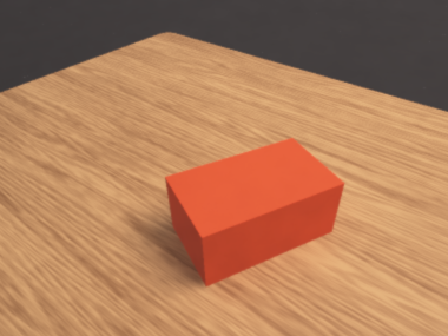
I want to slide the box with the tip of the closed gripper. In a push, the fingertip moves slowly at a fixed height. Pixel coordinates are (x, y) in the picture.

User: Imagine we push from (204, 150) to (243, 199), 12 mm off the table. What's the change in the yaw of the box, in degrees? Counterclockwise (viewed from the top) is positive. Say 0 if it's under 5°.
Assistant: 0
